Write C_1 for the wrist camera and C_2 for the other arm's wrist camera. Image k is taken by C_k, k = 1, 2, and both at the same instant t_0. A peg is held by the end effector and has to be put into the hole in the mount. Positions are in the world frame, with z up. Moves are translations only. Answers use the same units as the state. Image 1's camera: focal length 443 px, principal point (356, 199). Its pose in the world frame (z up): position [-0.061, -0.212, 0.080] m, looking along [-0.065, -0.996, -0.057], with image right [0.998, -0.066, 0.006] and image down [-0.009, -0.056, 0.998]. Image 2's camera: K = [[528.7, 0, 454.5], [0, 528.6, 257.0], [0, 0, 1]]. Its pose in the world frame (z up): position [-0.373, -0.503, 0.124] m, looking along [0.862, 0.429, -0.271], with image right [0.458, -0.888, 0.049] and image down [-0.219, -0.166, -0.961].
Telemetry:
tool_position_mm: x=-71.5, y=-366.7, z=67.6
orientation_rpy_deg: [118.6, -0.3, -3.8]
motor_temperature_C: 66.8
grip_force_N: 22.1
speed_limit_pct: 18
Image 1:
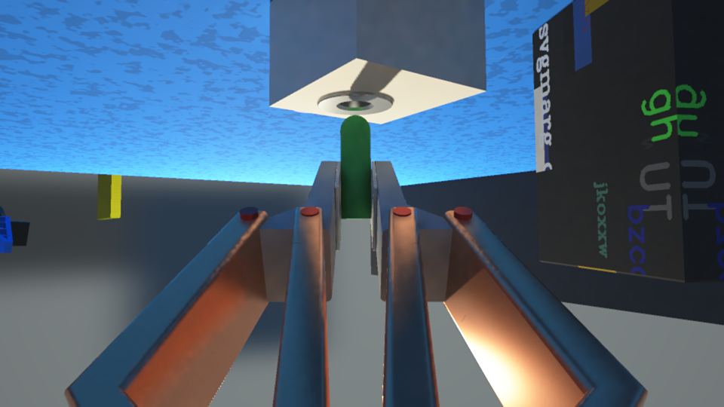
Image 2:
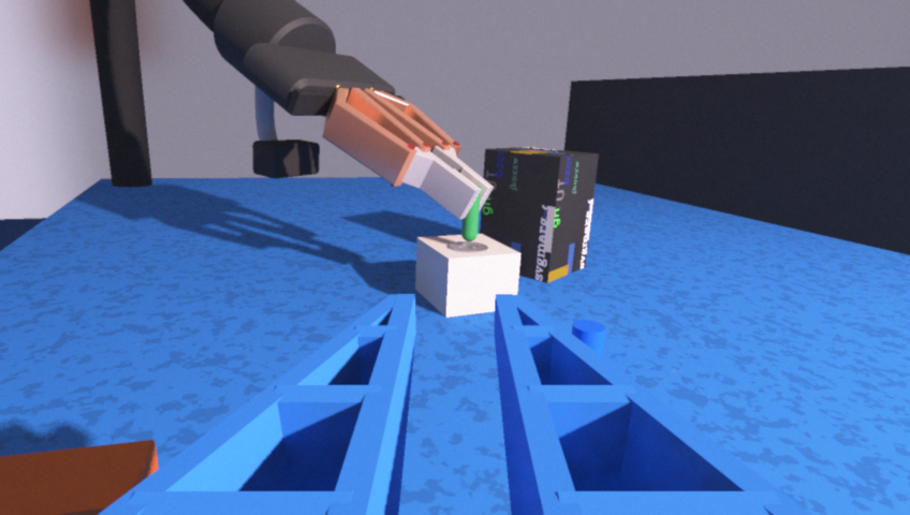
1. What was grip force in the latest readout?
22.1 N
